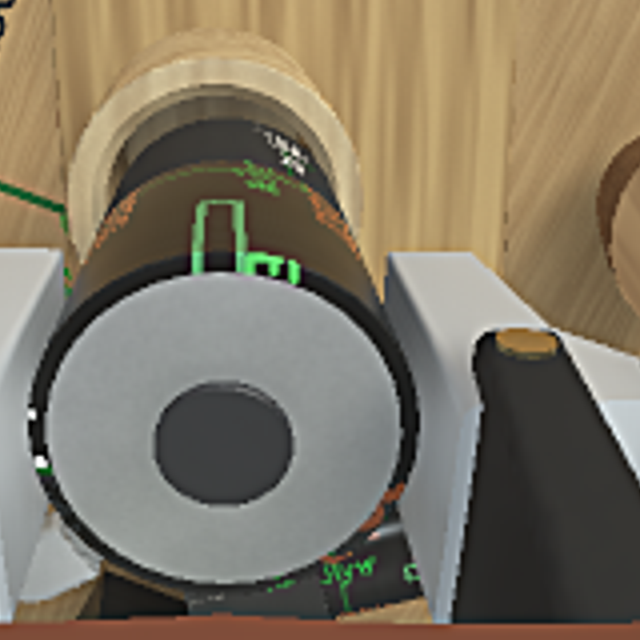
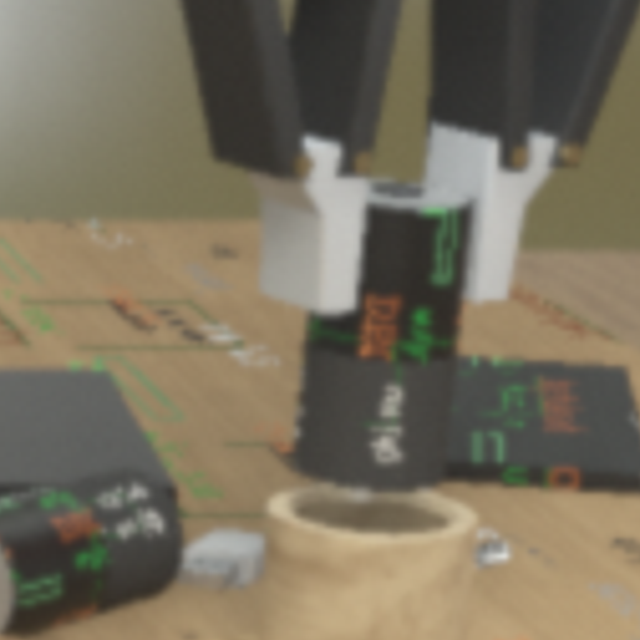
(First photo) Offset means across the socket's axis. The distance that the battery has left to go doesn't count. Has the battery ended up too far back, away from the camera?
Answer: Yes
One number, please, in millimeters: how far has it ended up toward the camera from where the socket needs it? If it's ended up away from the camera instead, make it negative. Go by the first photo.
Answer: -1 mm
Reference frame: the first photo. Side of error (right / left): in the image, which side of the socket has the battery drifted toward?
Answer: Right
